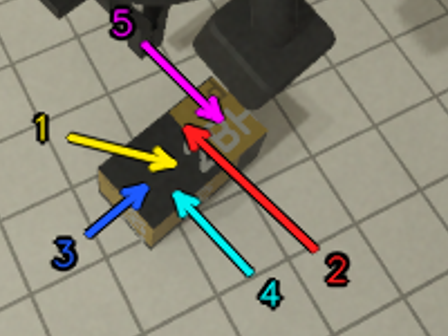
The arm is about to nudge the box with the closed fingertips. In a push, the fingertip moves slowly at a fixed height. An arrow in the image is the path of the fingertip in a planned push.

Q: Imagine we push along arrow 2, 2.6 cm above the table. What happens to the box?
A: It slides, and turns counterclockwise by about 25° (seen from above).
